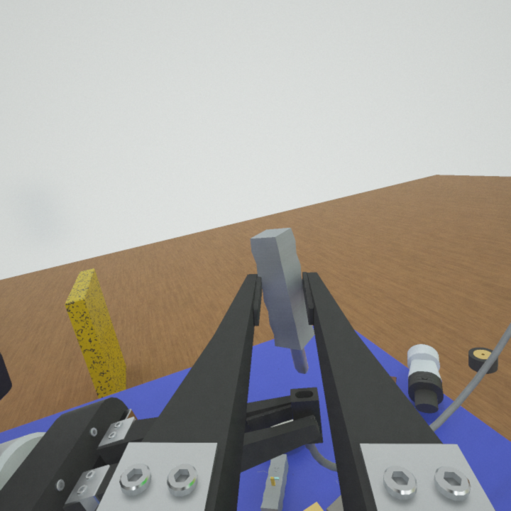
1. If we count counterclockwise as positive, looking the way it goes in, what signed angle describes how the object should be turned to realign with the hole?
32°

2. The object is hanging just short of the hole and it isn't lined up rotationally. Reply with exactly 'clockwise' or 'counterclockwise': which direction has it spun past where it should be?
clockwise

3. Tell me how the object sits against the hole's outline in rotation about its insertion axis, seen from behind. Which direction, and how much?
Clockwise, 32 degrees

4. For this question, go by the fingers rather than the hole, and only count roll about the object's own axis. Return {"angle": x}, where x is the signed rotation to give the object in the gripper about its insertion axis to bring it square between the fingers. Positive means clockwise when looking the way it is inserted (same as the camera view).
{"angle": -32}

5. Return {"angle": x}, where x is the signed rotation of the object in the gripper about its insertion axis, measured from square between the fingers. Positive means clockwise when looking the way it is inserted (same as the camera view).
{"angle": 32}

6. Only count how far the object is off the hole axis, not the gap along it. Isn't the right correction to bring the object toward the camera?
Yes

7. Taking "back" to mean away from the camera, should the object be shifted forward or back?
forward

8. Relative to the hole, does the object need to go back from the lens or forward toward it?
Forward toward the lens, 12.0 mm.

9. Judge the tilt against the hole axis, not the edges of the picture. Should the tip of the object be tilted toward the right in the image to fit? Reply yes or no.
no
